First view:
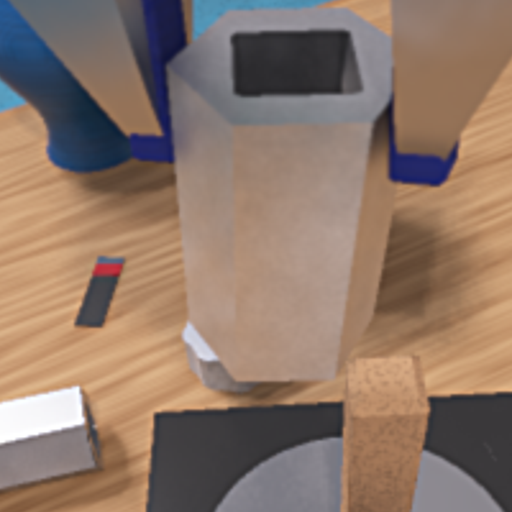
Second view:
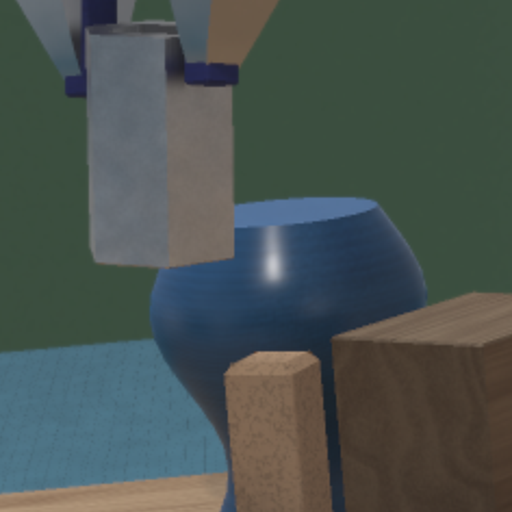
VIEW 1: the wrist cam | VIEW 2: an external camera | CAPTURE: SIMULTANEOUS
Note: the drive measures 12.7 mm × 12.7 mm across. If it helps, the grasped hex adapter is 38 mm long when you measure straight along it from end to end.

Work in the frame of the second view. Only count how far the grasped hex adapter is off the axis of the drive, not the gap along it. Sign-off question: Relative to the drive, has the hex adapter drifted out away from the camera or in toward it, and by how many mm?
Out away from the camera, 4.3 mm

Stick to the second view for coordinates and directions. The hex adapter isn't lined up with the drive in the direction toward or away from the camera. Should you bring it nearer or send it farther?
Nearer

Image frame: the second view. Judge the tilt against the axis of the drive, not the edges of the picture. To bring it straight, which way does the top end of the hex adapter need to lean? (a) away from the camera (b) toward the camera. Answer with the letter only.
a

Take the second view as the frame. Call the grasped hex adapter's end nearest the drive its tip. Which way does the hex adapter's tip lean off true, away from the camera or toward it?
Away
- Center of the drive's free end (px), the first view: (387, 378)
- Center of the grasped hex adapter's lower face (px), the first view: (280, 321)
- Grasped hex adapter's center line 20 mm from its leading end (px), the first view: (286, 207)
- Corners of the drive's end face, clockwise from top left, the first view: (352, 357), (414, 353), (423, 401), (358, 405)
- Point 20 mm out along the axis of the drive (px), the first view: (396, 289)
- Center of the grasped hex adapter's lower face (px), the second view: (161, 254)
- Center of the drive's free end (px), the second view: (271, 357)
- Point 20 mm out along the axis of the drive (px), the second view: (261, 240)
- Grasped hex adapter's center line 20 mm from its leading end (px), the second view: (159, 137)
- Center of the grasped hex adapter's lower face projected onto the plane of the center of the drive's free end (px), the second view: (171, 362)
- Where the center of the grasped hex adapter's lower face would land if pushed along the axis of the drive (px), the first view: (285, 401)

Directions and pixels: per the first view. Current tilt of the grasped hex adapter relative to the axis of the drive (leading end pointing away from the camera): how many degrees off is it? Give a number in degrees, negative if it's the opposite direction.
0
